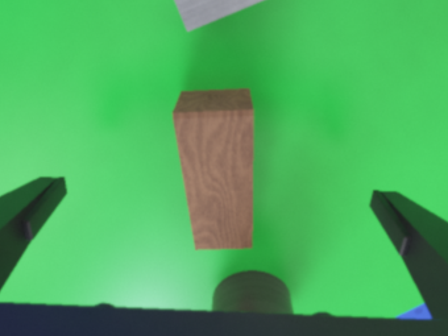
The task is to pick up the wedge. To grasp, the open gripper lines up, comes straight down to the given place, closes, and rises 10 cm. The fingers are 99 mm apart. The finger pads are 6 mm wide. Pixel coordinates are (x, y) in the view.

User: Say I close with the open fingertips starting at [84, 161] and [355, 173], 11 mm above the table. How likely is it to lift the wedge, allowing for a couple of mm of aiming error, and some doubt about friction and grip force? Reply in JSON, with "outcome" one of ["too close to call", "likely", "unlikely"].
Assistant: {"outcome": "likely"}
